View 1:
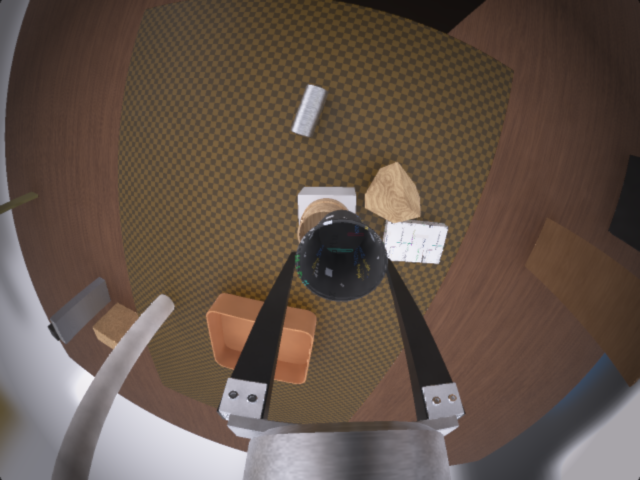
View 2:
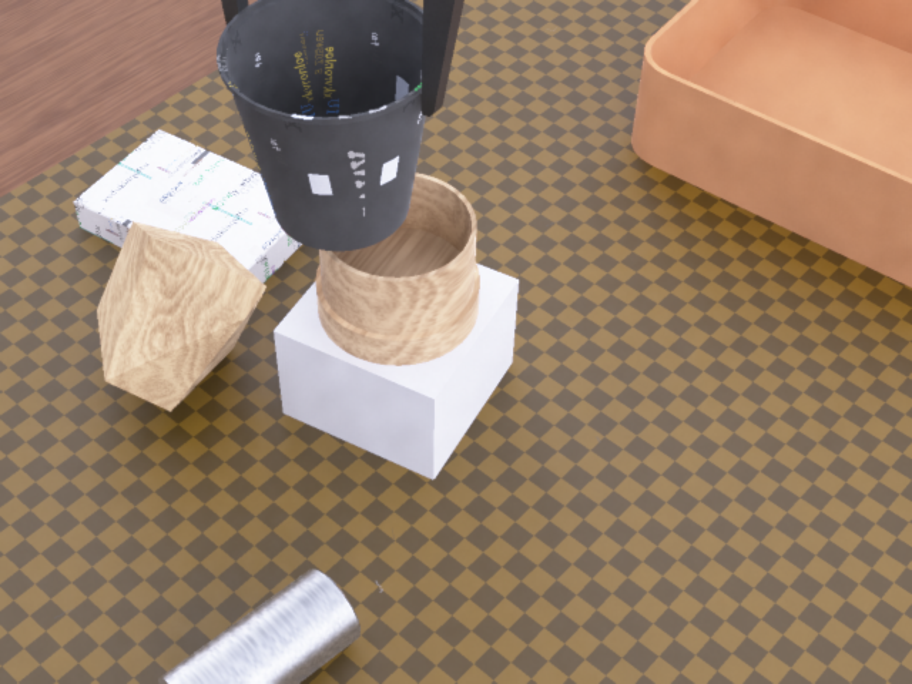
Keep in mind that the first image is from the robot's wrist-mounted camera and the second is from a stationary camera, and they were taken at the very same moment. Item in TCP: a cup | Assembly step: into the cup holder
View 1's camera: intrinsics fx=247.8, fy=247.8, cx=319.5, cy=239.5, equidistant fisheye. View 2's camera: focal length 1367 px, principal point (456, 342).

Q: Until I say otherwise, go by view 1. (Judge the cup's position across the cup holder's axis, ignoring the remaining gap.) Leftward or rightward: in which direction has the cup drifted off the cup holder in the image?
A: Rightward
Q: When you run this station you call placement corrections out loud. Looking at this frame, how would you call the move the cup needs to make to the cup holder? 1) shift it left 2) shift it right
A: 1
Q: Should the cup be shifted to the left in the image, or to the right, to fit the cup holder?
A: It should be shifted to the left.
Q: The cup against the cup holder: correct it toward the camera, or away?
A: away
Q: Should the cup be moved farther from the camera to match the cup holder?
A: Yes
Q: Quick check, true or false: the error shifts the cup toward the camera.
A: True
